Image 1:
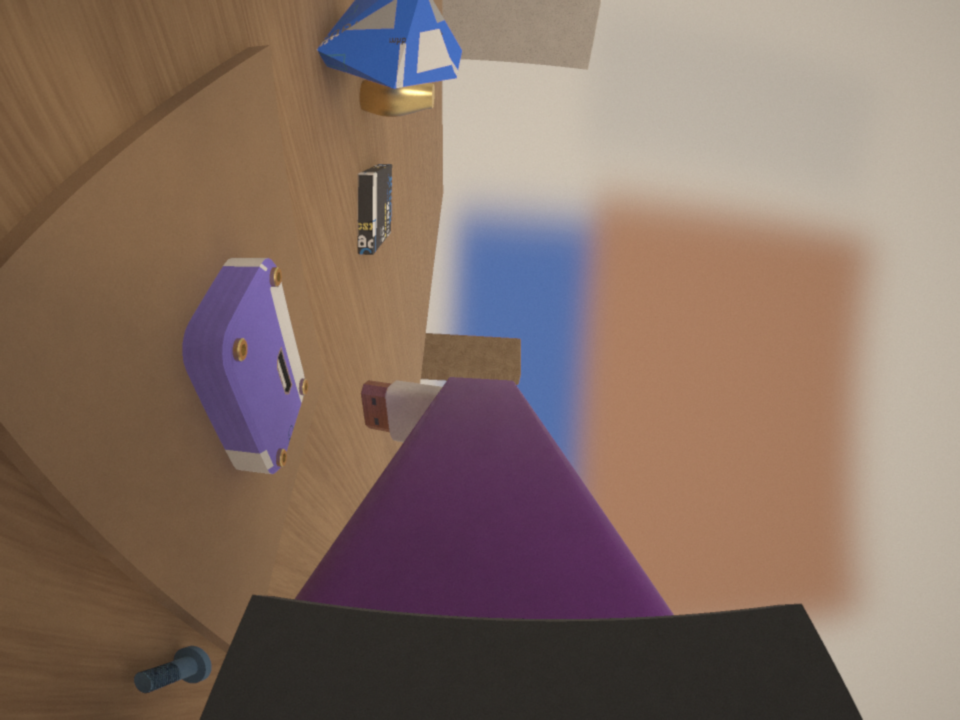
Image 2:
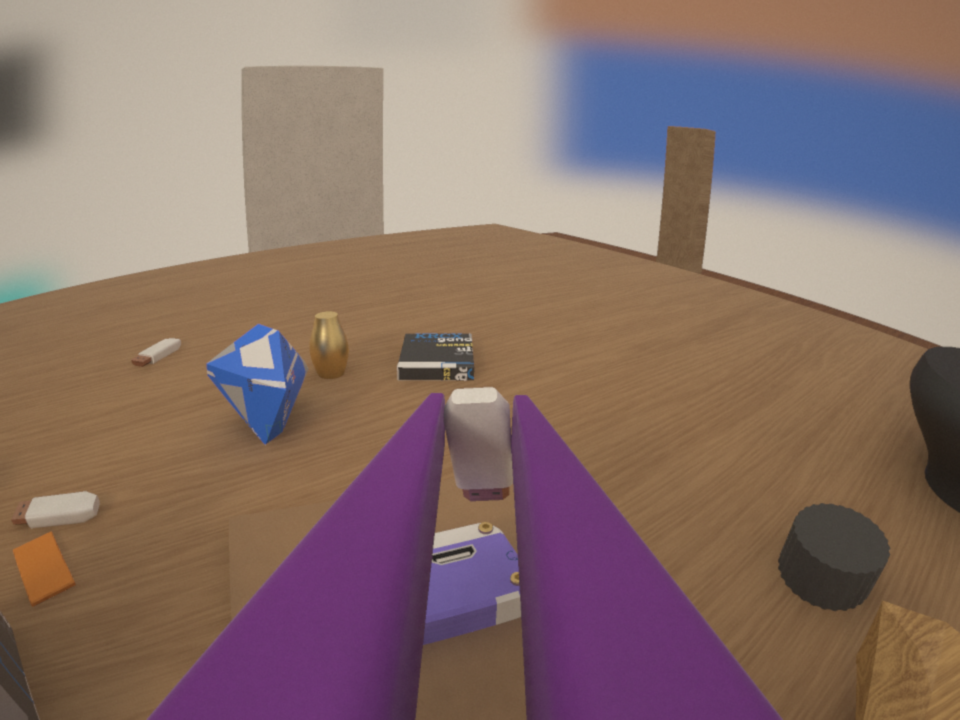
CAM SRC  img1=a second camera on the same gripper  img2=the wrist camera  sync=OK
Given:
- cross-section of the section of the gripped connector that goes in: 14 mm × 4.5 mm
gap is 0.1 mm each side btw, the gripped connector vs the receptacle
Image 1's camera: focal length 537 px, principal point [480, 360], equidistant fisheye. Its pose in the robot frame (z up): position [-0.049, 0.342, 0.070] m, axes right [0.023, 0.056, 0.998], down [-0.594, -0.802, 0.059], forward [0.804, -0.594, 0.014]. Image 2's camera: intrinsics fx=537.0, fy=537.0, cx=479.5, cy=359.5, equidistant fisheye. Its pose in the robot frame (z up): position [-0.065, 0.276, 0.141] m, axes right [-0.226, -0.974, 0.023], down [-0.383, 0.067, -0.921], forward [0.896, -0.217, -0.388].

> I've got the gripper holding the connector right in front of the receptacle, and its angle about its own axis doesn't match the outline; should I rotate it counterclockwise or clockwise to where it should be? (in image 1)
Rotate it 23° counterclockwise.
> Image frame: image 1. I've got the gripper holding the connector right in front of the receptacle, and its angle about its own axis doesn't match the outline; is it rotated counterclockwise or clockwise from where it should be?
It's rotated 23° clockwise from where it should be.
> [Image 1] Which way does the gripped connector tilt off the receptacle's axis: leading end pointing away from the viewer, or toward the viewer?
away
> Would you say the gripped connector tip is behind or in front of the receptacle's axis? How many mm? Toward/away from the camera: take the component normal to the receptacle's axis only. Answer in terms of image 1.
7.8 mm behind
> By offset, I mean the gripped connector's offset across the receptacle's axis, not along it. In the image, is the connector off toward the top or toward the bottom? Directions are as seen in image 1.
Bottom
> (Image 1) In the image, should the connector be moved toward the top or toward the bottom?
Top
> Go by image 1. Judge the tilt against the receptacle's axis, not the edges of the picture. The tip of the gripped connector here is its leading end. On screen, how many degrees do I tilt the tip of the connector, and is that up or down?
4°, down
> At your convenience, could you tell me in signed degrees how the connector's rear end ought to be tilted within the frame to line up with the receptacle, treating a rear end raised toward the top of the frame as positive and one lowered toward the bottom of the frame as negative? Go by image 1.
+4°
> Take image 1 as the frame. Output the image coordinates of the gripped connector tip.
[366, 405]
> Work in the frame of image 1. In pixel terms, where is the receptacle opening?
[283, 373]
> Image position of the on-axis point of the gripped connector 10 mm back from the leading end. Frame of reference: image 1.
[397, 411]
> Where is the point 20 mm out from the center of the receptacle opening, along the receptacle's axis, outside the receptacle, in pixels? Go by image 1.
[353, 378]
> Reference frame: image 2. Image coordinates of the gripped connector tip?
[486, 495]
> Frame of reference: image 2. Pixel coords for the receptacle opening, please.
[453, 555]
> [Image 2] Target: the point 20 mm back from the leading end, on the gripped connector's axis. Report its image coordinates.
[481, 456]
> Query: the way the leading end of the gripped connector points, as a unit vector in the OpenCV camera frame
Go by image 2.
[0.08, 0.73, 0.68]
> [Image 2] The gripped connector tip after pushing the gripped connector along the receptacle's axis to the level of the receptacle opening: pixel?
[484, 548]
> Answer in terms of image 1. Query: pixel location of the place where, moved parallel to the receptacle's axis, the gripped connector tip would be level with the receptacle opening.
[291, 400]
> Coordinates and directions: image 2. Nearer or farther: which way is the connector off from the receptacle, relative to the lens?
Farther
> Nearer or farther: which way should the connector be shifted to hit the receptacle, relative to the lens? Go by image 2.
Nearer
